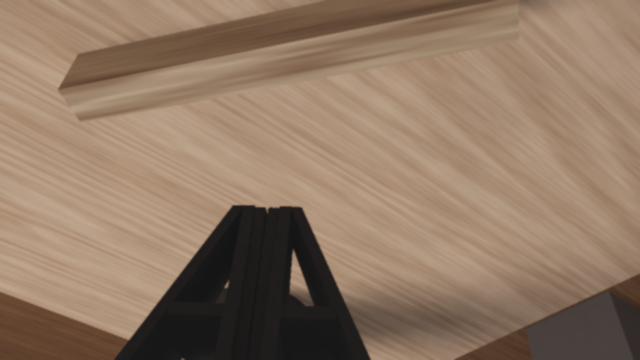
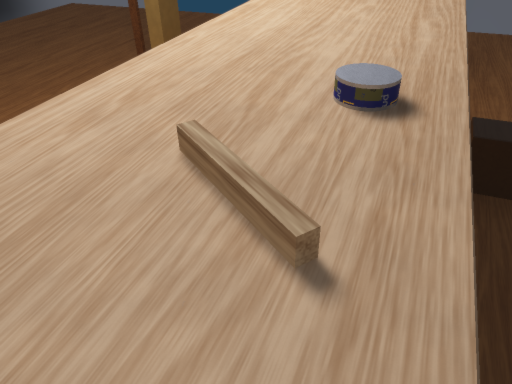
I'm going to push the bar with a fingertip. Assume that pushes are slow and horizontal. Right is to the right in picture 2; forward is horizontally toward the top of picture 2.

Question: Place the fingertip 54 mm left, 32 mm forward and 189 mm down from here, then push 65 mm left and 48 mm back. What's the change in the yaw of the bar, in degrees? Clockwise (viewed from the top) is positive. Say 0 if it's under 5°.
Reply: -22
